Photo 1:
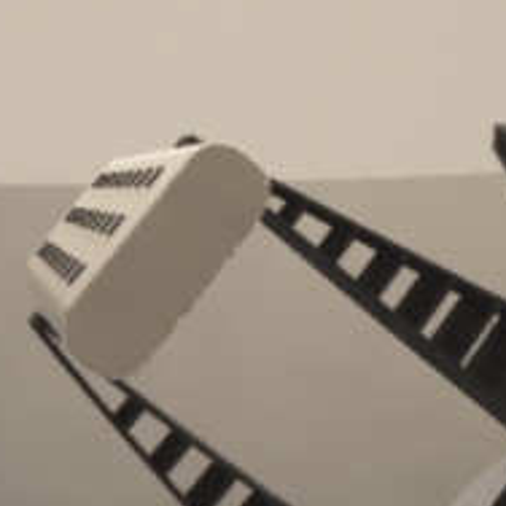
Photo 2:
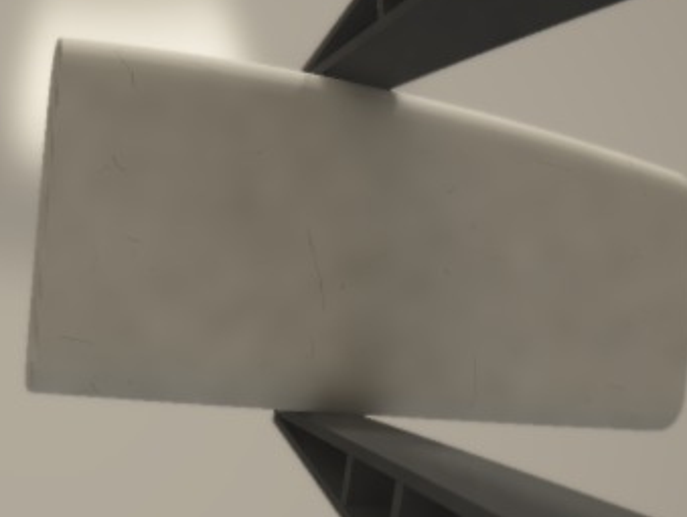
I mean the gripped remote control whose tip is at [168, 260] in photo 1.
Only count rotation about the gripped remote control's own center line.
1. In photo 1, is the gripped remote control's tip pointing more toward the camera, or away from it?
Toward

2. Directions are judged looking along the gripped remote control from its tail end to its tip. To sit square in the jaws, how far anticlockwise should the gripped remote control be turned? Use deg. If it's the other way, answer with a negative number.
1

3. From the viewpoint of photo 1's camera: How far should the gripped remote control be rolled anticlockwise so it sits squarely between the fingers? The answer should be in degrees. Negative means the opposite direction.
-1

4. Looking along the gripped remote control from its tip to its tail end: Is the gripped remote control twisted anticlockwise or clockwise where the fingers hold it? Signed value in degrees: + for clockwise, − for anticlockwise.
-1
